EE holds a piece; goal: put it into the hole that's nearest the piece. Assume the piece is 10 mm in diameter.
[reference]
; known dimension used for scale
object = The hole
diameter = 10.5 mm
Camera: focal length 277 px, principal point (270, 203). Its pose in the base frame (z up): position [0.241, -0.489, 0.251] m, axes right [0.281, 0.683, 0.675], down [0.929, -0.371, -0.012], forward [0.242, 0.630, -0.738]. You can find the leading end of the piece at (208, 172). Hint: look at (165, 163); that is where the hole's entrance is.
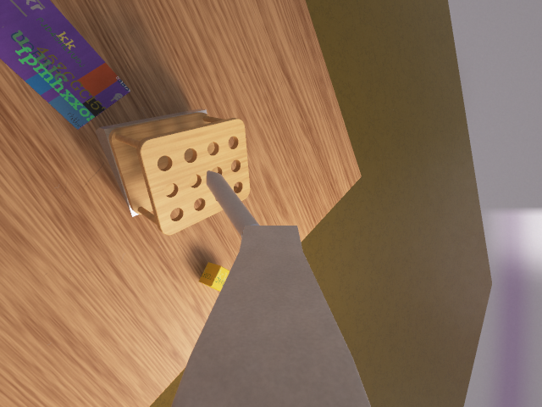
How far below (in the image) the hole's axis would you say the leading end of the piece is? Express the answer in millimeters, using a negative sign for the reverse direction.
-5

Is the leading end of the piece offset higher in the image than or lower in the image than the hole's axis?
Higher

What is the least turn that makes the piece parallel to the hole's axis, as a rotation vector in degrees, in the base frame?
[-14, -15, 5]

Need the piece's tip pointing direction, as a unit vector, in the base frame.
[-0.54, 0.26, -0.80]

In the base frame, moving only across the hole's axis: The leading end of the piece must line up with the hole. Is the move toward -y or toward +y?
-y

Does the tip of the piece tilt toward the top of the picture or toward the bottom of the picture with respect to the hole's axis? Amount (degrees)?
Up, 21°

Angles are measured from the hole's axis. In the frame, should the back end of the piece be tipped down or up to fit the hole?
up

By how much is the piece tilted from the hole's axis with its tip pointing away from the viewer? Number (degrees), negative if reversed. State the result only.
4

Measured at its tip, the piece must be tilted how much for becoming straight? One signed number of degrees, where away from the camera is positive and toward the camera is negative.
-4°

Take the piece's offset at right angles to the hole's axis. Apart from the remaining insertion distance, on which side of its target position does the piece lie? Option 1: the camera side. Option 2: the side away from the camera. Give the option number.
2

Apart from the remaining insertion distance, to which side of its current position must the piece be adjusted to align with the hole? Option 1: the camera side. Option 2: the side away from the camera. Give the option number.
1

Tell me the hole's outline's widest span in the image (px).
16 px

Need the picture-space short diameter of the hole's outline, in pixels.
15 px

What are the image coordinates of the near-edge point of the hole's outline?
(157, 160)

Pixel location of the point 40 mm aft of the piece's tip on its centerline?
(239, 215)

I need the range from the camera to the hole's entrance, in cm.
19.9 cm

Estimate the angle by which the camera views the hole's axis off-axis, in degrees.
30°

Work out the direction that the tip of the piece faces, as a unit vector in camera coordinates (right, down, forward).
[-0.51, -0.59, 0.62]

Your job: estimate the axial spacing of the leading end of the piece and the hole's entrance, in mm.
43 mm

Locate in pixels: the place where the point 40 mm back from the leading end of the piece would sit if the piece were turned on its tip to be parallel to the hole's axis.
(257, 191)

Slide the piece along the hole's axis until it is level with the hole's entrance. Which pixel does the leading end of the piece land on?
(170, 157)

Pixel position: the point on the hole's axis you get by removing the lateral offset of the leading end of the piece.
(202, 179)
